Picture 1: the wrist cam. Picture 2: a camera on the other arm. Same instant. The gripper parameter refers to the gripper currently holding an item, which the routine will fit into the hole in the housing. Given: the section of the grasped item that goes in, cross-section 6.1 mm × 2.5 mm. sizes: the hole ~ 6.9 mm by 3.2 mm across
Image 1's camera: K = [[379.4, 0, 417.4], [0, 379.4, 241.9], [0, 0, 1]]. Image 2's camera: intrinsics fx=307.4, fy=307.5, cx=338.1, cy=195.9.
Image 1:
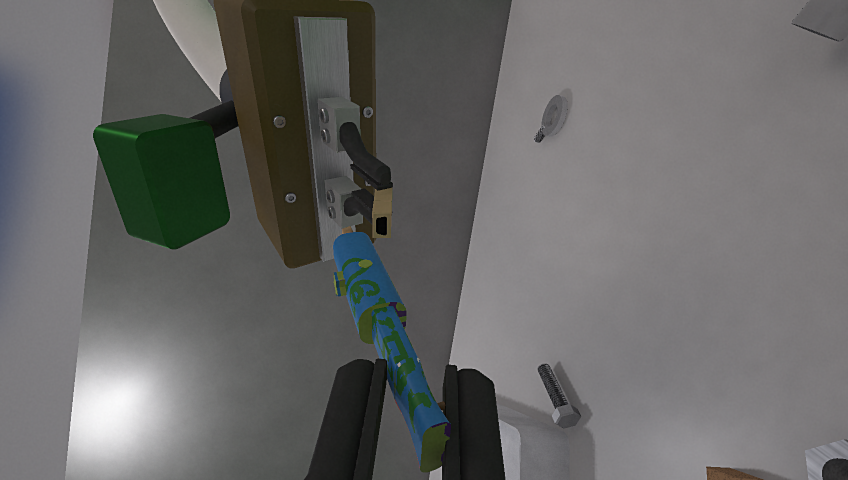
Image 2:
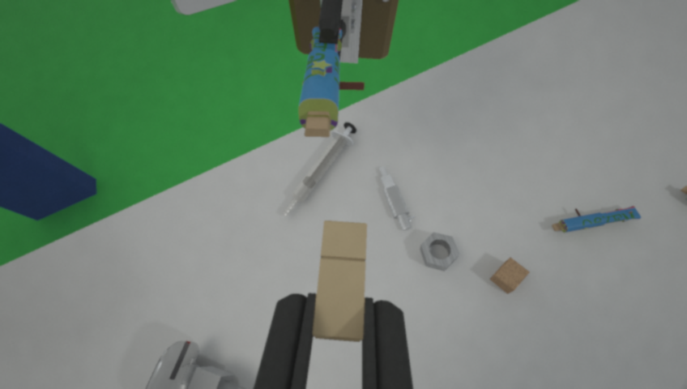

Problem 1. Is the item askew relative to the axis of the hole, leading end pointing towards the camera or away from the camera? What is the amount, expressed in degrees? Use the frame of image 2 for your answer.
Towards, 18 deg
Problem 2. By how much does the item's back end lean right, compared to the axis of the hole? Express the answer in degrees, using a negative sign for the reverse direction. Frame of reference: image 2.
-2
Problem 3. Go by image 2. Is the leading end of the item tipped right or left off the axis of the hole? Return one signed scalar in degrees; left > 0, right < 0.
-2
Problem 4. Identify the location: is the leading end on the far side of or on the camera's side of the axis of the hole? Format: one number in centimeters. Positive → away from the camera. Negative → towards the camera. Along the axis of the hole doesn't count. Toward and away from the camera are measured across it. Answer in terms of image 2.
-0.8
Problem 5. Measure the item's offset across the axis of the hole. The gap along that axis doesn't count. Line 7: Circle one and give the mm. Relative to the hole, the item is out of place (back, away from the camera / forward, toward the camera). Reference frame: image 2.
Forward, toward the camera, 8 mm
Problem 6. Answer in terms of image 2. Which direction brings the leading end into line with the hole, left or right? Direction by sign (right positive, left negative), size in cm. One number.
0.9
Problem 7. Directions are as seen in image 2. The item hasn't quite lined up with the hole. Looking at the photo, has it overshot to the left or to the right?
It has overshot to the left.
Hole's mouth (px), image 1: (381, 226)
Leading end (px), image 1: (346, 236)
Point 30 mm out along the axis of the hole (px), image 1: (376, 286)
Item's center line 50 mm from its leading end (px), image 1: (407, 382)
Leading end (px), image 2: (316, 132)
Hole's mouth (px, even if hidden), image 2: (345, 225)
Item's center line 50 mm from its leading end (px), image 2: (325, 45)
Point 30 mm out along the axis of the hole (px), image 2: (352, 120)
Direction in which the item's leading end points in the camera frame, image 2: [-0.01, 0.73, -0.68]
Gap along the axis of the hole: 1.9 cm
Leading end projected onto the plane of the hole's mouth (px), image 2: (307, 209)
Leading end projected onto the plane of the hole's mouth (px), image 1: (354, 203)
